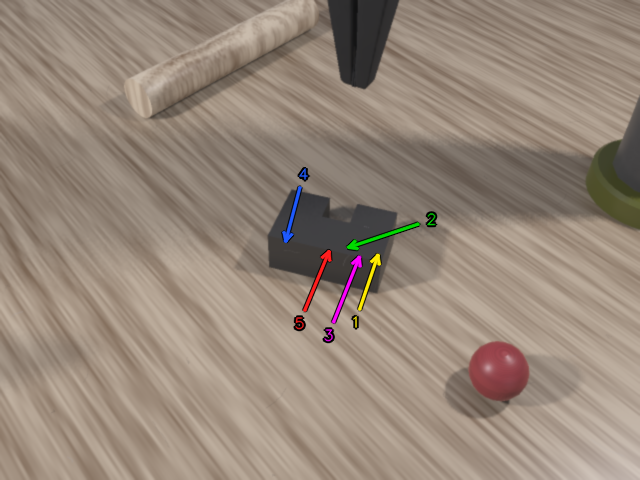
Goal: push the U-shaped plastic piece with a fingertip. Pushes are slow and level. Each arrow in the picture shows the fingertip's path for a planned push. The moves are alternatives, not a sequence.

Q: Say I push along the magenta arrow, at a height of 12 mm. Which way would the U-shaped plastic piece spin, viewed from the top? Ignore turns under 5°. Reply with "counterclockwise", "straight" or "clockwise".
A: counterclockwise

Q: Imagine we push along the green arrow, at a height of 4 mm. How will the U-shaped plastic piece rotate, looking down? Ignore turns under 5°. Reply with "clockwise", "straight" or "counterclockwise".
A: clockwise
